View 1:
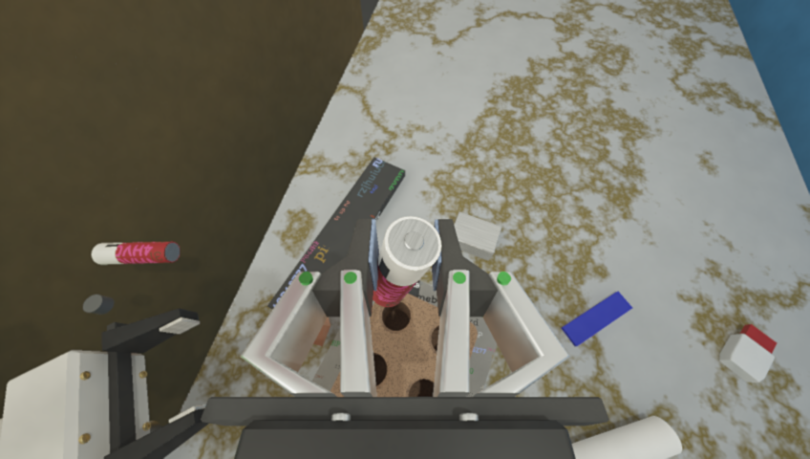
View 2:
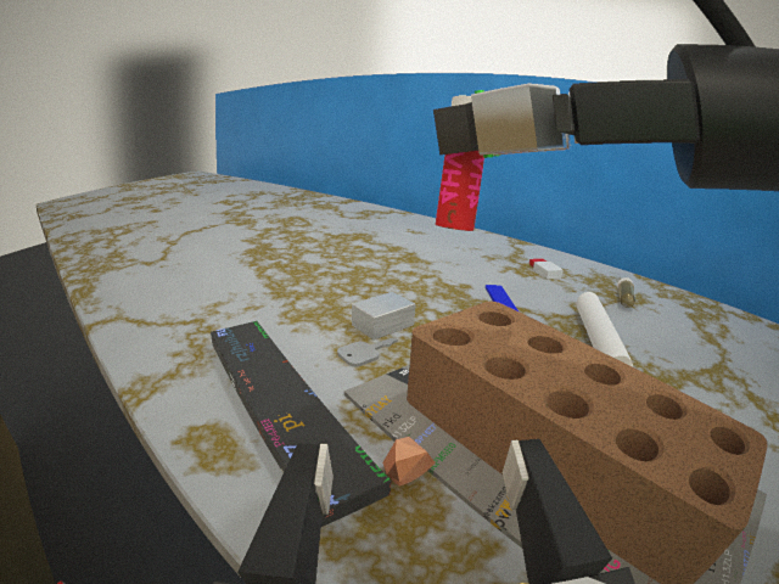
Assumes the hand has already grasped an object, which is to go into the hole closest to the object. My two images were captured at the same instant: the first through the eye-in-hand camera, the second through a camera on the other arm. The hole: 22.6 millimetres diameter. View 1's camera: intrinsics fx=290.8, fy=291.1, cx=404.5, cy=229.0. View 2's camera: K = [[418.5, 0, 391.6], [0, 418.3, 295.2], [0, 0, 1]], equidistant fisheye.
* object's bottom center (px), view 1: (387, 288)
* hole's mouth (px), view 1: (396, 315)
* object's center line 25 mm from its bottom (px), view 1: (394, 276)
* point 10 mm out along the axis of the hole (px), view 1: (395, 313)
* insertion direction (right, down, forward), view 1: [0.00, 0.43, 0.90]
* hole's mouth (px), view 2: (452, 334)
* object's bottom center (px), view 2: (454, 228)
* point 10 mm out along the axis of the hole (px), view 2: (454, 319)
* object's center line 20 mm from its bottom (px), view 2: (459, 191)
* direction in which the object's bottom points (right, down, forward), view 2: [-0.13, 0.96, 0.25]
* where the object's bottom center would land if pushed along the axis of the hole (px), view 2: (442, 334)
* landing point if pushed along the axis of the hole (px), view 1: (391, 309)
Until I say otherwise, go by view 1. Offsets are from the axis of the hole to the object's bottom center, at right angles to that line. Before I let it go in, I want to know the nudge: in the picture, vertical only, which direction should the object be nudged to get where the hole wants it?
Down
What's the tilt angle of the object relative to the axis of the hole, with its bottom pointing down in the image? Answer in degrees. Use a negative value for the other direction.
0
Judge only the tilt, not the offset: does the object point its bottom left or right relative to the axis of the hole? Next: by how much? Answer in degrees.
11 deg left
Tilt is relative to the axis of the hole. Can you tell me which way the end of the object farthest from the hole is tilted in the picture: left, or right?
Right
